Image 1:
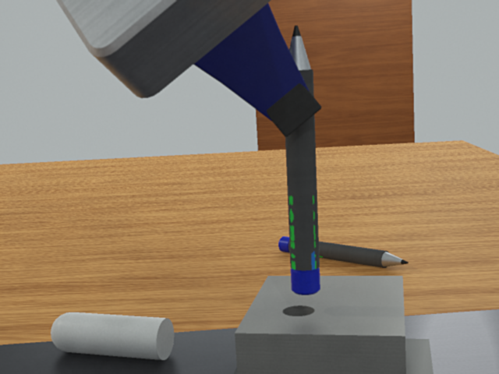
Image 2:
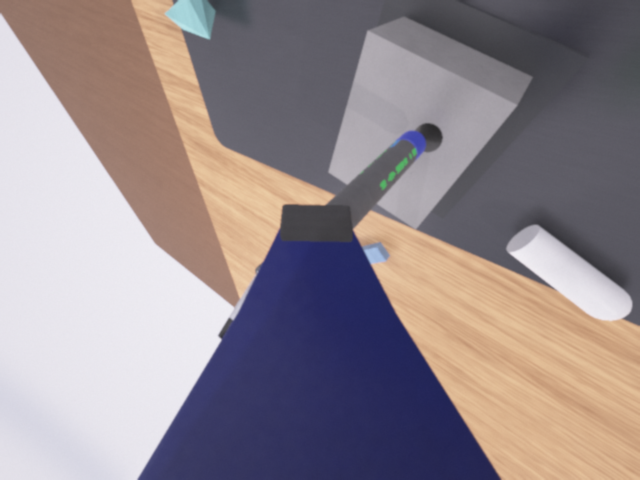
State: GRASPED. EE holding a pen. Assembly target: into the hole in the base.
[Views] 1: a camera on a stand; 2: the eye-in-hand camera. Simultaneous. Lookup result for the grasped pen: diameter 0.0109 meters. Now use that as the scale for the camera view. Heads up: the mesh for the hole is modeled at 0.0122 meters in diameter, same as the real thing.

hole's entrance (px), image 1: (298, 310)
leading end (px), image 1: (305, 291)
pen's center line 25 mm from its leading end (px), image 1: (303, 226)
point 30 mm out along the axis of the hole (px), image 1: (294, 233)
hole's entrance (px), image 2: (427, 138)
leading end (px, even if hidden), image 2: (413, 143)
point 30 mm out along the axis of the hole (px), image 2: (395, 172)
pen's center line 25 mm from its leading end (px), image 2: (384, 172)
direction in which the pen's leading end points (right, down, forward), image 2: [0.59, -0.60, 0.54]
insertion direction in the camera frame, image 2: [0.58, -0.61, 0.54]
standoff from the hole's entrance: 7.4 mm
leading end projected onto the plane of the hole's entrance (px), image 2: (420, 135)
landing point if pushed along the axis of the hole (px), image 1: (306, 310)
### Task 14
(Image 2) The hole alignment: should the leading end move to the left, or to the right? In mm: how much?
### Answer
3.1 mm right
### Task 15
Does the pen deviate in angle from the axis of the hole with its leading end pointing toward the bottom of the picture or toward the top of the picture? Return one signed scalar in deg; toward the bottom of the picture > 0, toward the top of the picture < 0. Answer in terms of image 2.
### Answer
0.6
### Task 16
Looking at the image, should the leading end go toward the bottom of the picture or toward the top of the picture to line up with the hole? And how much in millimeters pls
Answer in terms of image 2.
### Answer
0.0 mm
